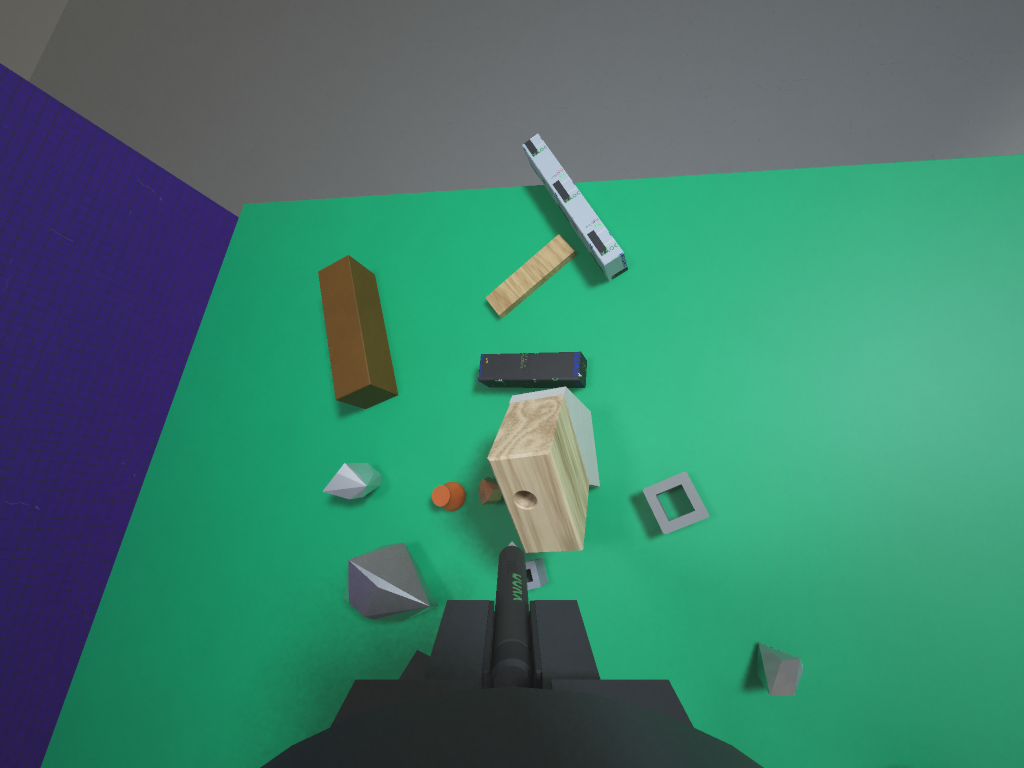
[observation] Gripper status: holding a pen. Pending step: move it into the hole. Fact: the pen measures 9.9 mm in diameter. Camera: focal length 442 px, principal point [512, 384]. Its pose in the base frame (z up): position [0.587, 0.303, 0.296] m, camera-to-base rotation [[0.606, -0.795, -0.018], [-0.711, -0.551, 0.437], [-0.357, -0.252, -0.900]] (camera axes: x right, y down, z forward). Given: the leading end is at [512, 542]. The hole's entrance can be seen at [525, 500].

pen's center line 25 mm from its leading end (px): [512, 568]
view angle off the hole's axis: 45°
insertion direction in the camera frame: [0.21, -0.47, 0.85]
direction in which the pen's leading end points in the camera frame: [0.00, 0.00, 1.00]
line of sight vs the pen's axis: 20°
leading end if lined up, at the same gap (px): [512, 549]
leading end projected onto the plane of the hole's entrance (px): [525, 494]
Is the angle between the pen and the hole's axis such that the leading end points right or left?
left
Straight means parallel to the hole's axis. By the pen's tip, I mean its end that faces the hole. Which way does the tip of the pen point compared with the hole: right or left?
Left
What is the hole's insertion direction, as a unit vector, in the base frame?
[0.49, 0.48, -0.72]
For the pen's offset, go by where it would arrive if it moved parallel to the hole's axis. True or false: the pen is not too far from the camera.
True
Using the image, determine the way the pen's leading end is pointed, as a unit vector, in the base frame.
[-0.02, 0.44, -0.90]
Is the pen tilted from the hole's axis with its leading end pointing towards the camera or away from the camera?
away
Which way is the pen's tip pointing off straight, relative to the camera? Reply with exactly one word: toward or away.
away
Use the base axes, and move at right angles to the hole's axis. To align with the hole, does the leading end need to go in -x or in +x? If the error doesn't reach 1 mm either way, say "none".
-x
